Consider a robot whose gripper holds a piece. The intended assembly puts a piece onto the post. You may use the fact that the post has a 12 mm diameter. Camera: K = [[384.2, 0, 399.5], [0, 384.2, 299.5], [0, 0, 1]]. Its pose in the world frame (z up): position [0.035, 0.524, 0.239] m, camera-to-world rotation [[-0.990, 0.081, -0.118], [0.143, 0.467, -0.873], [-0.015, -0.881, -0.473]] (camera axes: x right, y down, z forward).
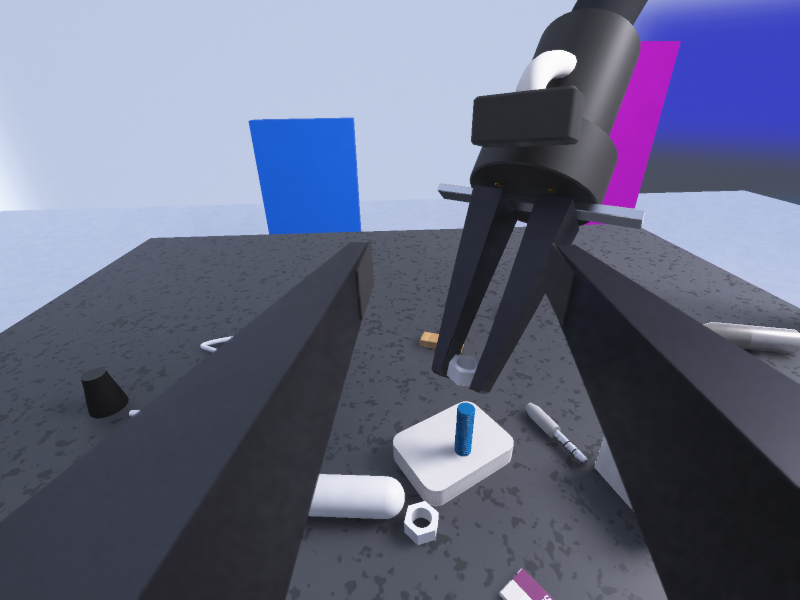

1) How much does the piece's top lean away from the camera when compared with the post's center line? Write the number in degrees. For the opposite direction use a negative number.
+4.8
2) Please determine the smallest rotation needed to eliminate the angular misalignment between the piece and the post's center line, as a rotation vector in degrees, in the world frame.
[-2, 8, 0]
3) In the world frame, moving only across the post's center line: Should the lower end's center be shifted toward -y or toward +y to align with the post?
+y
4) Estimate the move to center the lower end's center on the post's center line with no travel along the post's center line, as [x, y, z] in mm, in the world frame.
[-1.8, 5.2, 0.0]
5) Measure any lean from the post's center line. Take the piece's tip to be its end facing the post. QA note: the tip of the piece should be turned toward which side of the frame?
Right
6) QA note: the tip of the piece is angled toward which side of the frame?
Left
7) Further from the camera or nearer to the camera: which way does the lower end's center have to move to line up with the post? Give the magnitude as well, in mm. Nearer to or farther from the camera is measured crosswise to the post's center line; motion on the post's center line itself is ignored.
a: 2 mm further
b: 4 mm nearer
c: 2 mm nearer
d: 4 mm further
b
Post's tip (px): (466, 408)
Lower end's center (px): (463, 376)
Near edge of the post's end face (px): (465, 414)
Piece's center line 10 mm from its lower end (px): (466, 364)
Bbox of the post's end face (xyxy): [457, 402, 475, 414]
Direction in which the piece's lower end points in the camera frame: [-0.12, 0.90, 0.42]
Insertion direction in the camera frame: [0.02, 0.88, 0.47]
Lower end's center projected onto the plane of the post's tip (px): (461, 403)
